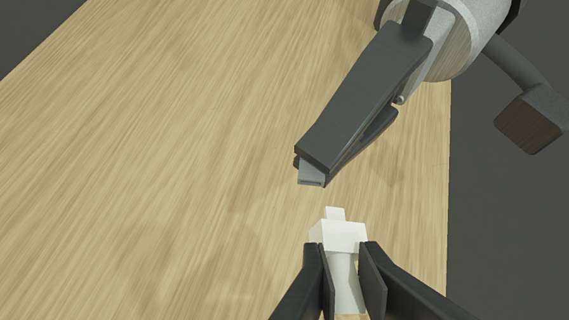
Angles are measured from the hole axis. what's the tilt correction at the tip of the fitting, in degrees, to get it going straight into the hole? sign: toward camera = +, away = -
+3°

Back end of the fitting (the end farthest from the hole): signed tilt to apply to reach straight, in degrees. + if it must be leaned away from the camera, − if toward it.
3°

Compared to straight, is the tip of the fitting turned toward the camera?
No

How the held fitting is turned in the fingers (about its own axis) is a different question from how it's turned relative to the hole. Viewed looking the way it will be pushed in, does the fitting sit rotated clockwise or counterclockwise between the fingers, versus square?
clockwise

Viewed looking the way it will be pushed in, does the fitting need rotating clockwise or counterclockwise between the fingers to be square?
counterclockwise

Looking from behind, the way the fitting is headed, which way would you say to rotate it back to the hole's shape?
Counterclockwise.

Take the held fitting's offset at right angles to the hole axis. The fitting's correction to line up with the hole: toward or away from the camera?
Toward

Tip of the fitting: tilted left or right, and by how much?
Left by 8°

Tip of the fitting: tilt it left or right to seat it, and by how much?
Right by 8°

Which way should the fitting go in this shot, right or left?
It should go left.
